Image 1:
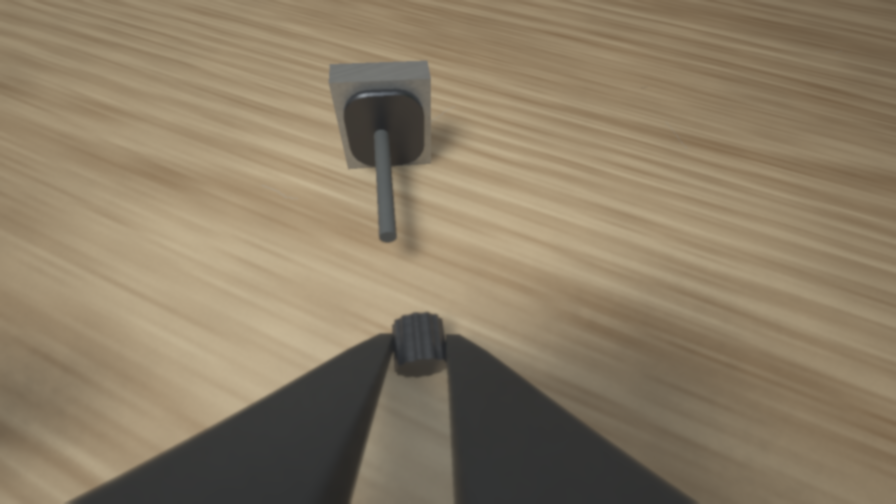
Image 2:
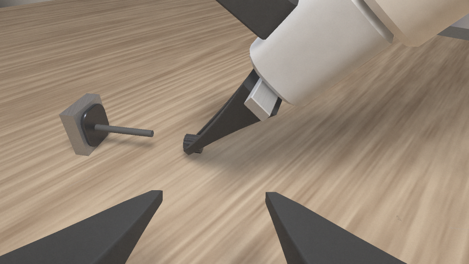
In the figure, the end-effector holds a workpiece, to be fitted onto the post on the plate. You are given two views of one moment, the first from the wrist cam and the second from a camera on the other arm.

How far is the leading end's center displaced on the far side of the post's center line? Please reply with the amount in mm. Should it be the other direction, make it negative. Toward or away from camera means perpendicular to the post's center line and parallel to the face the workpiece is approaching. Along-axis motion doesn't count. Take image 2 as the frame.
+11.0

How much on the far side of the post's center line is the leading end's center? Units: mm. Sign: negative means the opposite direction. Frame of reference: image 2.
+11.0

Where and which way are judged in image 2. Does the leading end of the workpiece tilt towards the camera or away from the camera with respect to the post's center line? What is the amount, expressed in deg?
0 degrees

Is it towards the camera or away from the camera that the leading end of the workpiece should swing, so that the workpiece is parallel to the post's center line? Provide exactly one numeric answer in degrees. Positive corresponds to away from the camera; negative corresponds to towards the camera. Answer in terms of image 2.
0
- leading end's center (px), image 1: [417, 323]
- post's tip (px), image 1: [387, 237]
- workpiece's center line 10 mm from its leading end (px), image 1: [420, 357]
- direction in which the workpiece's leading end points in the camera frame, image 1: [-0.14, -0.81, 0.57]
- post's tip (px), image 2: [152, 133]
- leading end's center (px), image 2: [185, 142]
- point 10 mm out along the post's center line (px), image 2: [164, 135]
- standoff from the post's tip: 24.0 mm
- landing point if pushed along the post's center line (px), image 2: [157, 139]
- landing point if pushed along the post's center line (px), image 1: [410, 254]

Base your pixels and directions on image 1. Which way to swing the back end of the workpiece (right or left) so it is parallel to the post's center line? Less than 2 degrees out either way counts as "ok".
ok
